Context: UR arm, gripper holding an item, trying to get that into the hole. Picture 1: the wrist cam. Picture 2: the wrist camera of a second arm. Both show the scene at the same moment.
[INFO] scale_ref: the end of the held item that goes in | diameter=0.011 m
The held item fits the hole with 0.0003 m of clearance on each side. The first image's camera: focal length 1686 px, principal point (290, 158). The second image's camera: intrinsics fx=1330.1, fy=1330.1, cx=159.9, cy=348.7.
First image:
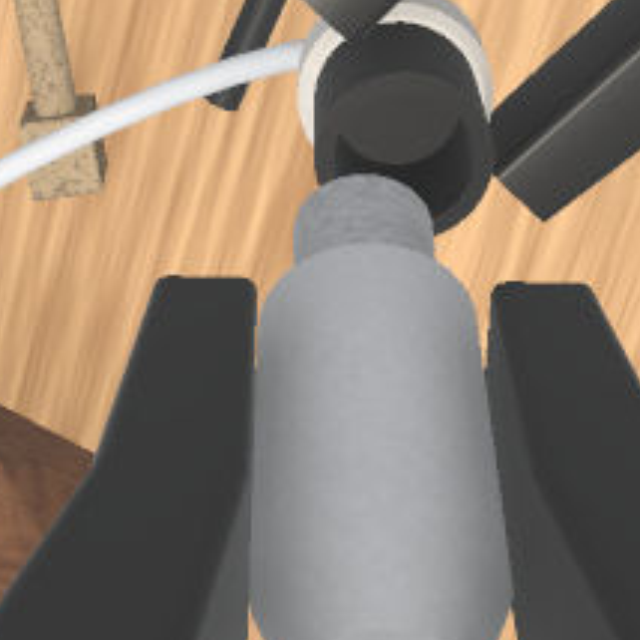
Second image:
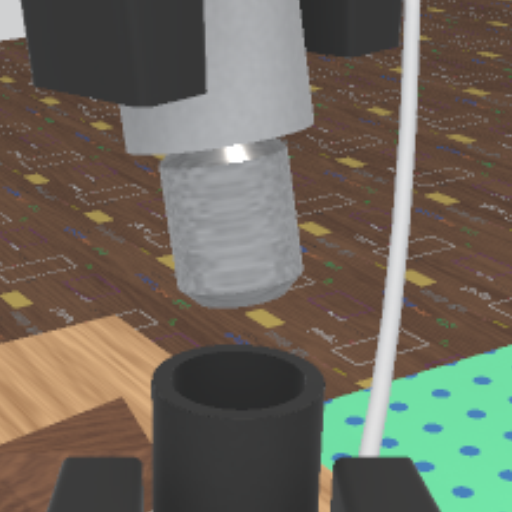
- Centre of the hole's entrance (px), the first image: (404, 159)
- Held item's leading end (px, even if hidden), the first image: (362, 219)
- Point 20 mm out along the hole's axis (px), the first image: (417, 258)
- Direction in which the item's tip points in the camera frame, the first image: [0.01, -0.55, 0.84]
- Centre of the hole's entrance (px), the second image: (238, 379)
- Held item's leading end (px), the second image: (242, 296)
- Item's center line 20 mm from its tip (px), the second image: (209, 64)
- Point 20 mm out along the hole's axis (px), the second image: (244, 153)
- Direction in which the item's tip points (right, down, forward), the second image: [0.15, 0.95, 0.26]
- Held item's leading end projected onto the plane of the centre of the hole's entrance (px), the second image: (241, 357)
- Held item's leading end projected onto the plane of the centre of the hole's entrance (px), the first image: (360, 192)

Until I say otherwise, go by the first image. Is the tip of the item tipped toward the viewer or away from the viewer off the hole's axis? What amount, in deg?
Toward, 13°

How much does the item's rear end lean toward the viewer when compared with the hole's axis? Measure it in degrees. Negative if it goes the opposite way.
-13

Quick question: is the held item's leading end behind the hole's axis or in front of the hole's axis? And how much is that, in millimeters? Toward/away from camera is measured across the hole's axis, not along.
Behind, 2.6 mm

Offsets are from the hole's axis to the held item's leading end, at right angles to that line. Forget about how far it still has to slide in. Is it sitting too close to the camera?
No

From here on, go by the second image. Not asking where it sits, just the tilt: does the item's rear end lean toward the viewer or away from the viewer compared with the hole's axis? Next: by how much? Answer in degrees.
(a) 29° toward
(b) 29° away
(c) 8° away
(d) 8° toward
c
